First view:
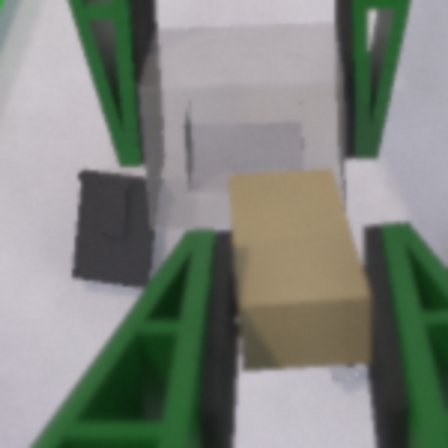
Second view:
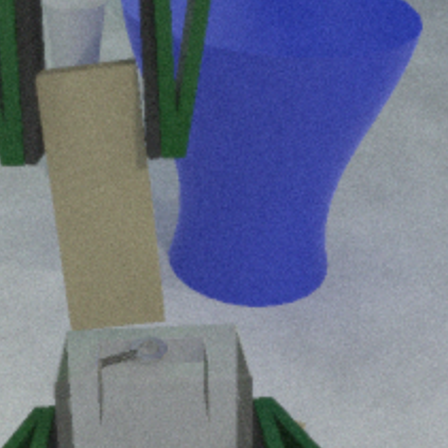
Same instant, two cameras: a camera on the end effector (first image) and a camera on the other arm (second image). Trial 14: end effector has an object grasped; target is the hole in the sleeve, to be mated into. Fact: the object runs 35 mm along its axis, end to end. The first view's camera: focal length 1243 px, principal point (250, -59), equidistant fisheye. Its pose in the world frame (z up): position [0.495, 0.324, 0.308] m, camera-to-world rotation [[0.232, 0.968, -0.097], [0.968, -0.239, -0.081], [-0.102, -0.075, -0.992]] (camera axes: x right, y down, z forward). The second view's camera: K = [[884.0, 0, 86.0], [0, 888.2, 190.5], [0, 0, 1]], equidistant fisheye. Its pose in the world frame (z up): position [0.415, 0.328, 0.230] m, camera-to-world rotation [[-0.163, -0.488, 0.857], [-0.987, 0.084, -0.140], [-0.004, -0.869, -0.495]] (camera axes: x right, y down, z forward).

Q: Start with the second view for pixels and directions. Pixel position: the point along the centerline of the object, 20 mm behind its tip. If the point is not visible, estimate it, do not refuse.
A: (101, 178)
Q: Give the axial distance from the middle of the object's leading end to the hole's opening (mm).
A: 3.9 mm
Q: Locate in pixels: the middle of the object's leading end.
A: (118, 316)
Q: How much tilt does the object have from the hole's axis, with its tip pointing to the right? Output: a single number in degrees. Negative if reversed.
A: 4
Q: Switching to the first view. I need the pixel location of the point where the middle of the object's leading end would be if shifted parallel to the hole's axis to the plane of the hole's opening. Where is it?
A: (281, 186)
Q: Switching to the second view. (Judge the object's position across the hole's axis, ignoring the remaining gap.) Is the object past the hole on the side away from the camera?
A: Yes
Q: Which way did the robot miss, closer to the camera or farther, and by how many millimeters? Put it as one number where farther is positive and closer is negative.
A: +4.1 mm
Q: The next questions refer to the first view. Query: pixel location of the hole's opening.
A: (244, 158)
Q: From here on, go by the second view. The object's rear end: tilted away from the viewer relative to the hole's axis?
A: no
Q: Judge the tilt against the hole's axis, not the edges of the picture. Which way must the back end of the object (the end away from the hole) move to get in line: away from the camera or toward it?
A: Away from the camera
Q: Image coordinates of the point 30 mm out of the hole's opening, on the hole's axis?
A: (142, 133)
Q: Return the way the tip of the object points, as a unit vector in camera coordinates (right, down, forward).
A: [0.13, 0.96, 0.23]
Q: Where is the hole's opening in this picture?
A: (152, 350)
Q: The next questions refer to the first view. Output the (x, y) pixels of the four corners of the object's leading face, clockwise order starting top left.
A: (228, 174), (332, 168), (334, 223), (231, 230)
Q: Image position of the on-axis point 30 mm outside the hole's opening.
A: (237, 275)
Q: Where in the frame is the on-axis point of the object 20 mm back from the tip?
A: (294, 269)
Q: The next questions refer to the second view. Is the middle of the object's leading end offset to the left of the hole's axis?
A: yes
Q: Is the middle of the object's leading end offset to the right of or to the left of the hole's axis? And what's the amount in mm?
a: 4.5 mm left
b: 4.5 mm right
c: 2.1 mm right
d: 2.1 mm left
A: a
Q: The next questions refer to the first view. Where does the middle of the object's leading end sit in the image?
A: (281, 199)
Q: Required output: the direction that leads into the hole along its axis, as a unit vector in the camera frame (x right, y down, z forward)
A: [0.02, -0.25, 0.97]
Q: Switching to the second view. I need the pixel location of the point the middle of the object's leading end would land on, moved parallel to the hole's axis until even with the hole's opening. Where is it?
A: (119, 341)
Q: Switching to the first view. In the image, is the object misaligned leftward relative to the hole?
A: No
